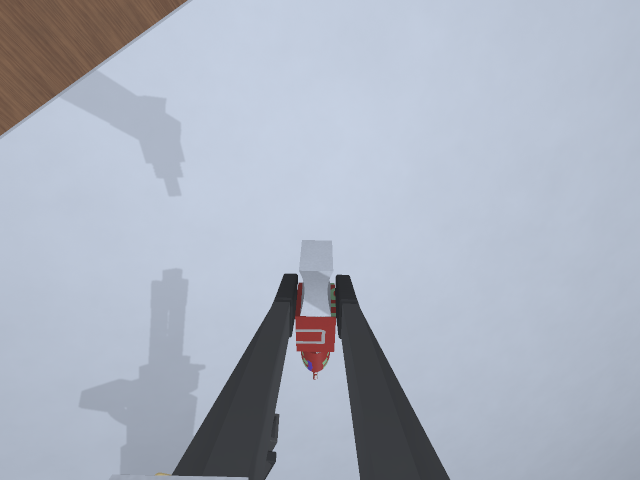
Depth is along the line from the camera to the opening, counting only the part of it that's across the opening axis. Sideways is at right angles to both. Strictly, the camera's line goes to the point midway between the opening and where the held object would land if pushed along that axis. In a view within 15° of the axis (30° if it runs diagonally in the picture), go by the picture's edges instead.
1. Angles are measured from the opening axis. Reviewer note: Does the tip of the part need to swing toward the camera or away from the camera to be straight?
The tip needs to swing 8° toward the camera.

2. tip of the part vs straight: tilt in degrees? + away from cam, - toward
+8°

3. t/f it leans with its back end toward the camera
true

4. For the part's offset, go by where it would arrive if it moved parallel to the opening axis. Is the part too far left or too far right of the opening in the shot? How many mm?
Right, 4.6 mm

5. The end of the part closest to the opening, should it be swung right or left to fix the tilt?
It should be swung left.

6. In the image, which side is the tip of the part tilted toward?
Right

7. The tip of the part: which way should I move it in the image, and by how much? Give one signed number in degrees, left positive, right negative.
17°

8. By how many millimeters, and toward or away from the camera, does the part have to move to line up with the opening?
4.2 mm away from the camera.
